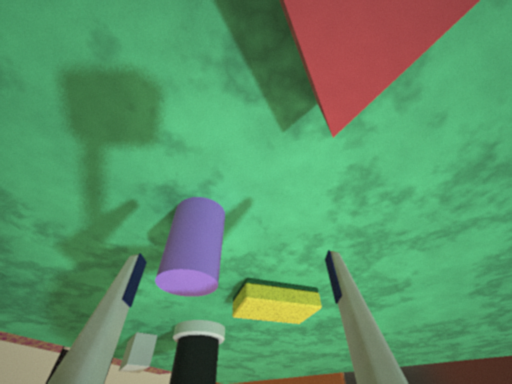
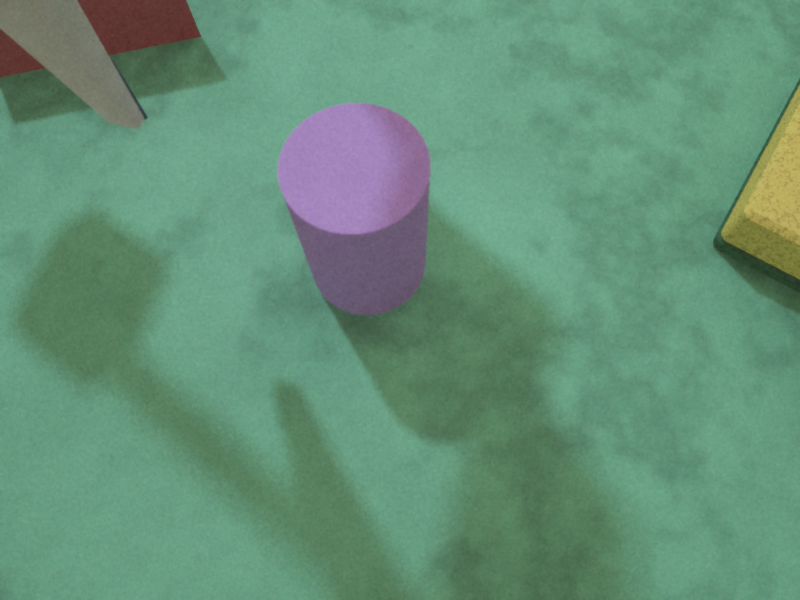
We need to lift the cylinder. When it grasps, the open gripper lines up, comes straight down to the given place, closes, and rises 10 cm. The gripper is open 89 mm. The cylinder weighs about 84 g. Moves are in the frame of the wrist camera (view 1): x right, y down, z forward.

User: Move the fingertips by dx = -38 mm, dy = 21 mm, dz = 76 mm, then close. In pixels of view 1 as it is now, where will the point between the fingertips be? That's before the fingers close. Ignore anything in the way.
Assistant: [196, 257]

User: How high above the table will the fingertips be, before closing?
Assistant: 38 mm

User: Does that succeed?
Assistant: Yes
